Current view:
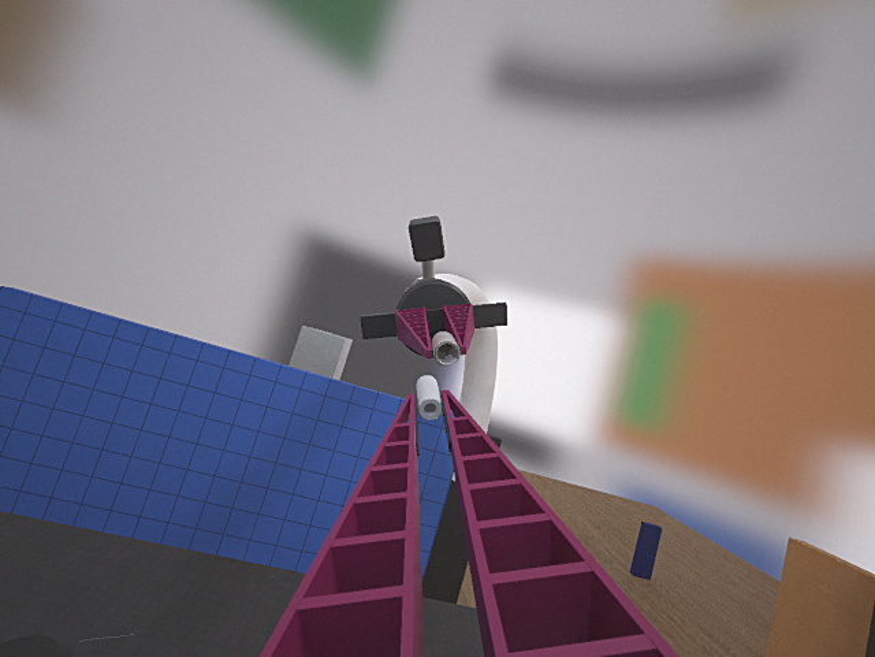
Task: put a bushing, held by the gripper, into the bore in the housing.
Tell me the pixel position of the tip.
(426, 385)

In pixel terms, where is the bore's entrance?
(447, 353)

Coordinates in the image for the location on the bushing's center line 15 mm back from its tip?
(428, 399)

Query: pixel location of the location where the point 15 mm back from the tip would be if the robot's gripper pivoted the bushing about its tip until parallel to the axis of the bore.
(427, 396)

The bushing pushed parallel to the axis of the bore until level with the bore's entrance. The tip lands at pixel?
(425, 370)

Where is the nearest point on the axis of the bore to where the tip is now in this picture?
(451, 365)

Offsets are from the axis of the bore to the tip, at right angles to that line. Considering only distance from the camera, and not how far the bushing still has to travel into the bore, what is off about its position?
It is too far from the camera

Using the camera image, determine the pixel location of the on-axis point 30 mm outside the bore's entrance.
(453, 370)

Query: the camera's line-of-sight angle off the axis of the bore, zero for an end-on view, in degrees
14.9

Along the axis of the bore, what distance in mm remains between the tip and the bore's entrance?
Unclear from nearly end-on: about 10 to 30 mm. A side view would settle it.

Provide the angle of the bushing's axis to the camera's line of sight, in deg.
24.0

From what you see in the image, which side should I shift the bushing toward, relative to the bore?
The right

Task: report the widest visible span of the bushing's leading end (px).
21

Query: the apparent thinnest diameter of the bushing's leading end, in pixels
19

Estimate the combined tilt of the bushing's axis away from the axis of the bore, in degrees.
4.9
